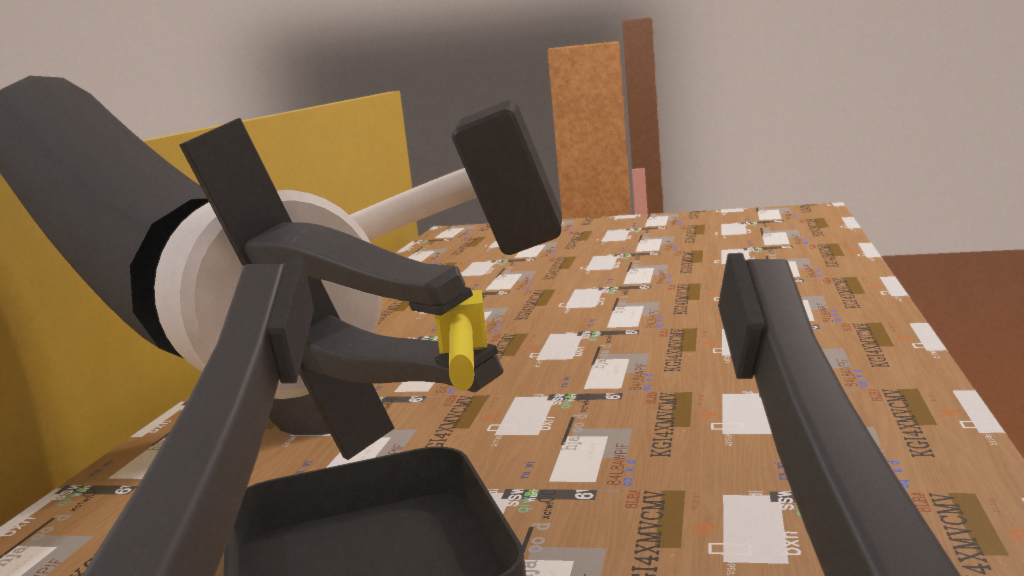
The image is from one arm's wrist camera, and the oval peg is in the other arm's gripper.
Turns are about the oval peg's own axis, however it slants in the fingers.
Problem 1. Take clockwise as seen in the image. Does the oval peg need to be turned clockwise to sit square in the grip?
No
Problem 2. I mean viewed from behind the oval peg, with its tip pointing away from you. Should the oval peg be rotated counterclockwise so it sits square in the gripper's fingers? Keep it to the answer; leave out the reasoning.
No
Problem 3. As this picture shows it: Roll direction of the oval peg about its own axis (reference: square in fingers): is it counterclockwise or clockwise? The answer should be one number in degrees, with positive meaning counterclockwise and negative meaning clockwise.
-16
